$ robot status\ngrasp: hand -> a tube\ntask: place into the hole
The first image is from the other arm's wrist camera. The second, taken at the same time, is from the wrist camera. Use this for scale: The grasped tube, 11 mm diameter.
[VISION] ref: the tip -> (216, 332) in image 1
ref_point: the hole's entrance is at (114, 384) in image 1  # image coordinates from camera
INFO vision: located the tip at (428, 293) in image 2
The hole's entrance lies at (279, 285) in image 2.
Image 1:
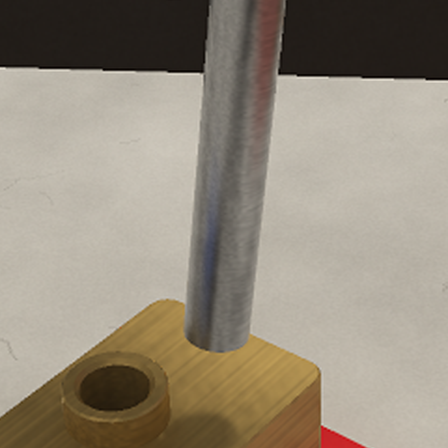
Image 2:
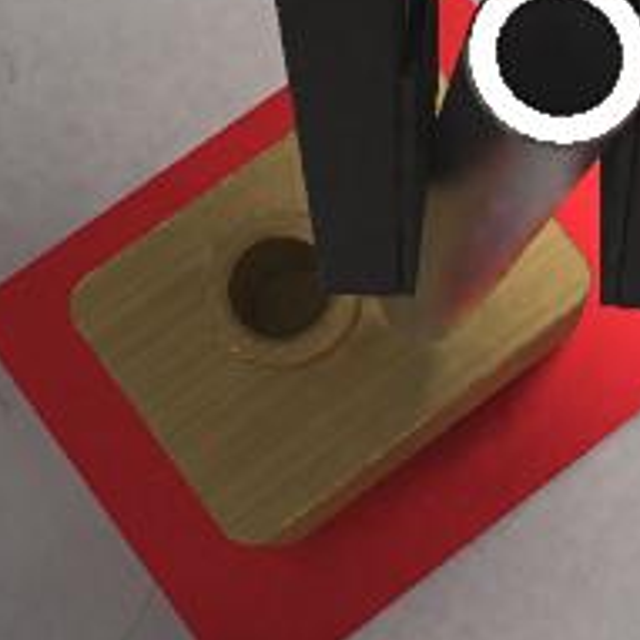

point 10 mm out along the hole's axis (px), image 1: (109, 336)
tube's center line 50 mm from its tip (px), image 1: (242, 59)
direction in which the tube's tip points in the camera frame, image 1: [-0.05, 0.88, 0.47]
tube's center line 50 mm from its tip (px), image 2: (478, 202)
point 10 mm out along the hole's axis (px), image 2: (268, 271)
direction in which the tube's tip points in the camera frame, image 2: [-0.18, 0.21, 0.96]
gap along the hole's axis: 9 mm
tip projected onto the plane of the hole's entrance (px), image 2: (431, 304)
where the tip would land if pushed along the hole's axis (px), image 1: (218, 373)

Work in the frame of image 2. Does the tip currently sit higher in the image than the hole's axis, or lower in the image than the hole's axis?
lower

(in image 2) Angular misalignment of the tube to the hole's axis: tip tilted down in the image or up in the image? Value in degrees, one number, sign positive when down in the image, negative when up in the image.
0

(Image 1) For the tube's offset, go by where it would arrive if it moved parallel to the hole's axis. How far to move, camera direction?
1 mm toward the camera.

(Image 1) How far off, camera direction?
1 mm too far from the camera.
